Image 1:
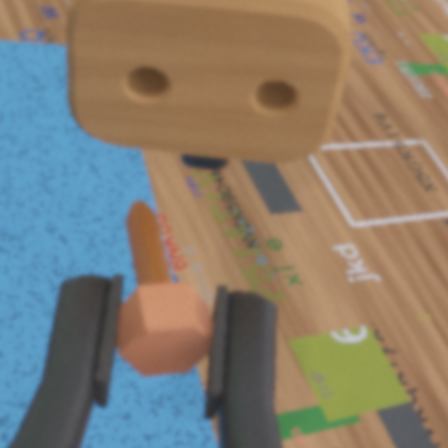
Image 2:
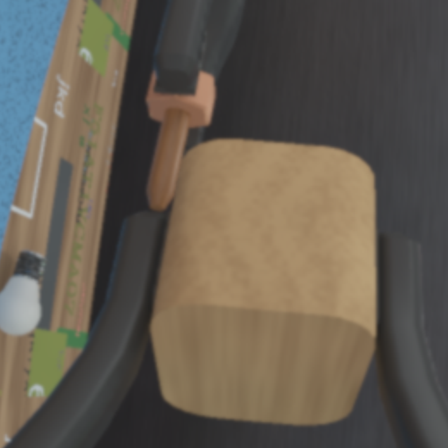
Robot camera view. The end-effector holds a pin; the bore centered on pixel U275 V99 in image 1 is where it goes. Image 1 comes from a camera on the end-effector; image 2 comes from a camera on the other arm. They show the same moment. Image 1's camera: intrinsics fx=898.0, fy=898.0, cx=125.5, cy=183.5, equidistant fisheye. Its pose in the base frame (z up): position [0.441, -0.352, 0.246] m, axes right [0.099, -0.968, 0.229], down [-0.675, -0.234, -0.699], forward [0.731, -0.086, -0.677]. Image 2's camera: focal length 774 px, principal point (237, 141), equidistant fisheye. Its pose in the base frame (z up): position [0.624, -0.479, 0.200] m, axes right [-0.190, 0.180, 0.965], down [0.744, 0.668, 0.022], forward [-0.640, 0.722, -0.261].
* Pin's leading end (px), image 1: (138, 206)
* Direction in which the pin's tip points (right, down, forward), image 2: [-0.16, 0.88, -0.44]
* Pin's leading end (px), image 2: (157, 208)
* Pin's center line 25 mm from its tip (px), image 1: (165, 332)
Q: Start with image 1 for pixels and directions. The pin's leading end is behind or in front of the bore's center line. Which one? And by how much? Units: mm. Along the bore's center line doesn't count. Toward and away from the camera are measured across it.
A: Behind, 20.7 mm
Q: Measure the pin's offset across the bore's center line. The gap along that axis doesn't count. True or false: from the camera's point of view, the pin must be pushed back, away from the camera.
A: False
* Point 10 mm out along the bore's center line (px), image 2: (275, 131)
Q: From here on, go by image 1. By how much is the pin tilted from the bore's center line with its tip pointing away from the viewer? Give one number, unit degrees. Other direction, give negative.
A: 3
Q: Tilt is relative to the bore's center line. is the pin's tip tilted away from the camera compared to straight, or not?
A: yes
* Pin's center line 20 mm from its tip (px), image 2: (177, 116)
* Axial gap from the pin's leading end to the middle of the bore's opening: 5.2 mm
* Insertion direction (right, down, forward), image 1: [0.12, -0.74, 0.66]
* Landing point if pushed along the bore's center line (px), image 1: (142, 182)
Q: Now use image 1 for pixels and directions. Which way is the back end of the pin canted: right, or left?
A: It's canted right.
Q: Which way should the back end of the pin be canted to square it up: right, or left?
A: It should be canted left.
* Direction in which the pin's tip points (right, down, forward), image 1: [-0.14, -0.70, 0.70]
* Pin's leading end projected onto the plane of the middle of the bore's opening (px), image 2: (152, 230)
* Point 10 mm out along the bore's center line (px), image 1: (274, 147)
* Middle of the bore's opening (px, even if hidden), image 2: (271, 176)
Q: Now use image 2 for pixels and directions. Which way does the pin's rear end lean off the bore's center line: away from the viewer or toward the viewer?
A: Toward
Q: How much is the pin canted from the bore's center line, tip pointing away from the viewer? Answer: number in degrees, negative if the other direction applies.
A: 15
